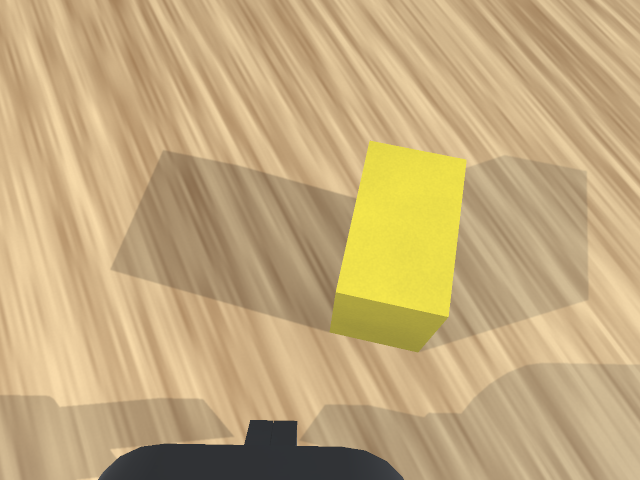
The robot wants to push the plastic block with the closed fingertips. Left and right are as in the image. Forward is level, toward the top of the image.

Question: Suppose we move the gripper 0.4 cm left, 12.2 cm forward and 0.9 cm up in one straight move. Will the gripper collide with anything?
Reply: No.

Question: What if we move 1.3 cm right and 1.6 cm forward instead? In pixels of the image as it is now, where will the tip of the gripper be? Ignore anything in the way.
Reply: (317, 381)

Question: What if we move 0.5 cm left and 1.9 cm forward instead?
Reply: (260, 371)

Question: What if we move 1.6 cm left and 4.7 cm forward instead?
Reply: (230, 285)

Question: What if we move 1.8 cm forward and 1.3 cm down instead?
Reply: (278, 381)

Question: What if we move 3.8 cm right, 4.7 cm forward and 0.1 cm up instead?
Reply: (393, 286)
